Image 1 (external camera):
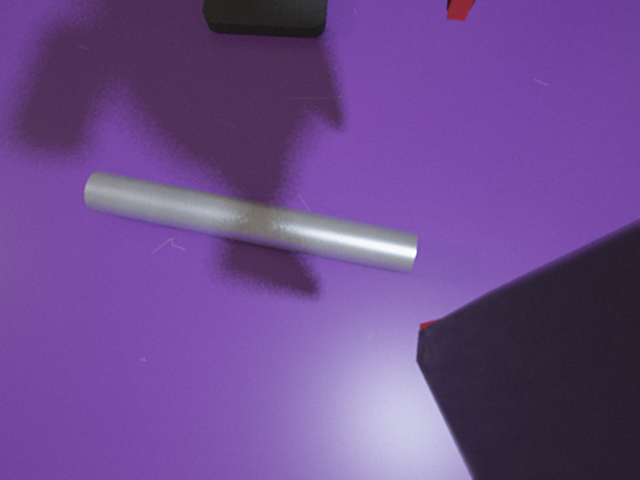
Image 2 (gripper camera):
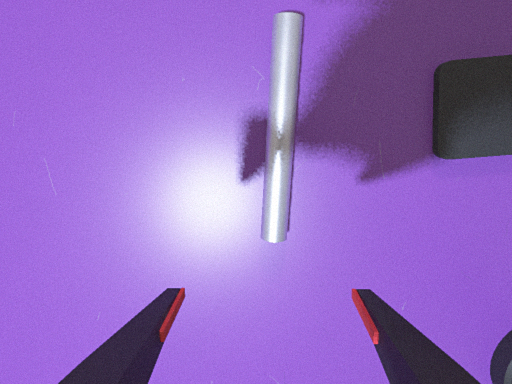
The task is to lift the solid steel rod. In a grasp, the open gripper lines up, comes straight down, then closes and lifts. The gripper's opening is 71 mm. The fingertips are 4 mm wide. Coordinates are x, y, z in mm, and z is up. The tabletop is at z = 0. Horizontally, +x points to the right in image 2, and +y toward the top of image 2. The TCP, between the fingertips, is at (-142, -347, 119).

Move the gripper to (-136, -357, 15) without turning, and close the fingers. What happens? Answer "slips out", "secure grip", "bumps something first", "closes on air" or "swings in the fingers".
slips out

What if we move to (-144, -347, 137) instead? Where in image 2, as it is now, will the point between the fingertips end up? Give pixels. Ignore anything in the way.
(262, 317)

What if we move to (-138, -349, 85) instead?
(274, 264)

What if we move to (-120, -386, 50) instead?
(301, 296)

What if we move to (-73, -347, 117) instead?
(429, 293)

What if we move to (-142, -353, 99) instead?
(267, 284)

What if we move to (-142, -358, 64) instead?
(267, 265)
